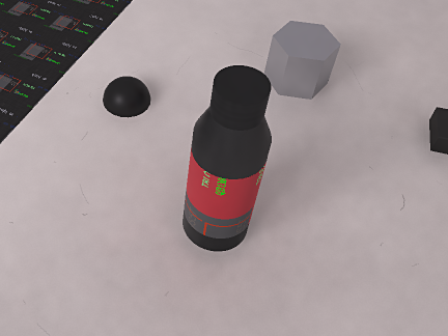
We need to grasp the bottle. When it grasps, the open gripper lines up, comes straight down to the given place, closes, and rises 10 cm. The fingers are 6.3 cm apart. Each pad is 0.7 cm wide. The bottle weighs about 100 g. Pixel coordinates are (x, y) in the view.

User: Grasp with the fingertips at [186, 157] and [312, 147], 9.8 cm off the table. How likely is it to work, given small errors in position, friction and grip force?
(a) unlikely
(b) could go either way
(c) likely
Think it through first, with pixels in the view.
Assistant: Way in: clear.
Between the pads: nothing. They close 0.7 cm to the side of it.
Answer: a
